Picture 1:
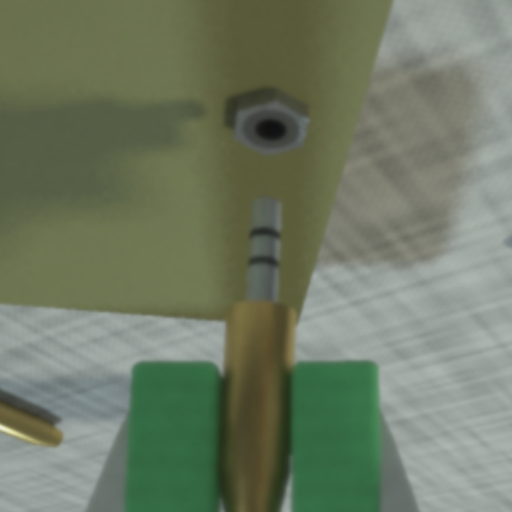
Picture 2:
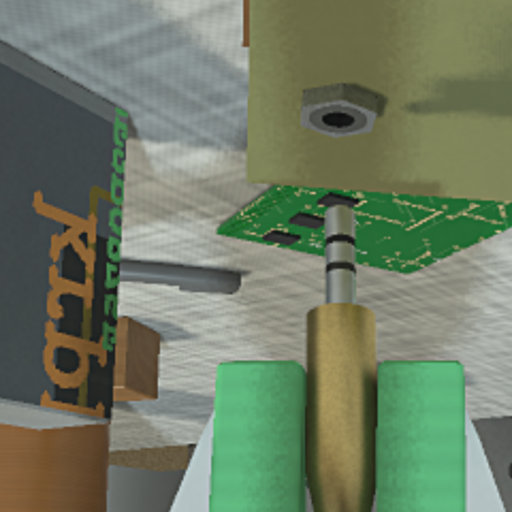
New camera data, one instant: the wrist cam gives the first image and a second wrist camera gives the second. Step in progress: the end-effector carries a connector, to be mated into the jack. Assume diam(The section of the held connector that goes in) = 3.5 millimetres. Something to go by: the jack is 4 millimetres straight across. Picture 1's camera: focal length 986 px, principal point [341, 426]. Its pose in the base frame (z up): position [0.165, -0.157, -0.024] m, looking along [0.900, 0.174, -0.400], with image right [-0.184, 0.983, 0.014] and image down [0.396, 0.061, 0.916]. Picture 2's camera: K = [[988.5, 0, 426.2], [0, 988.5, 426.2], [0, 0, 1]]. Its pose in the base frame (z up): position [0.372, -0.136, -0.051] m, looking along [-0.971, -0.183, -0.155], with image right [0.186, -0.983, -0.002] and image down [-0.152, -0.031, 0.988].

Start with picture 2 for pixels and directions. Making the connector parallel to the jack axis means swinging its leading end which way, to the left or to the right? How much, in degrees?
1° right

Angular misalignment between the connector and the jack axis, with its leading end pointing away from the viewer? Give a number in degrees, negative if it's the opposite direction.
9

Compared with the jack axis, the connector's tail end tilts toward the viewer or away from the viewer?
Toward

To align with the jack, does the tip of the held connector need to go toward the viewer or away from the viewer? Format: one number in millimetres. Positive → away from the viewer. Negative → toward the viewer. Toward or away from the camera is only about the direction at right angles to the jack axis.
-1

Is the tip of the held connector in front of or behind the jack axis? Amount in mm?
1 mm behind

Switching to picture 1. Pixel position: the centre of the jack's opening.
[270, 129]

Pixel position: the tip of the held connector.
[266, 200]

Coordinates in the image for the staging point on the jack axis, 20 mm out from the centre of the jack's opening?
[268, 269]

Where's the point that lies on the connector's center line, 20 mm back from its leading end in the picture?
[259, 363]

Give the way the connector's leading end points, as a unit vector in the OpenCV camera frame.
[0.02, -0.97, 0.25]

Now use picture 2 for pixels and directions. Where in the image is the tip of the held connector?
[339, 209]

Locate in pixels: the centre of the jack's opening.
[338, 119]

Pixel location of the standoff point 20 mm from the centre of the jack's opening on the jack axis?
[335, 280]

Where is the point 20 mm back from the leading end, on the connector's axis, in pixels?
[341, 366]

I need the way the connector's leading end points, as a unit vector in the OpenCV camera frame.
[-0.04, -0.95, 0.31]

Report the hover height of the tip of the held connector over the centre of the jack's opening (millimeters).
11

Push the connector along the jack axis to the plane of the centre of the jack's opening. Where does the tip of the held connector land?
[341, 122]

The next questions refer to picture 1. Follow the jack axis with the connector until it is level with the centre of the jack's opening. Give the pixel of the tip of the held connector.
[267, 125]
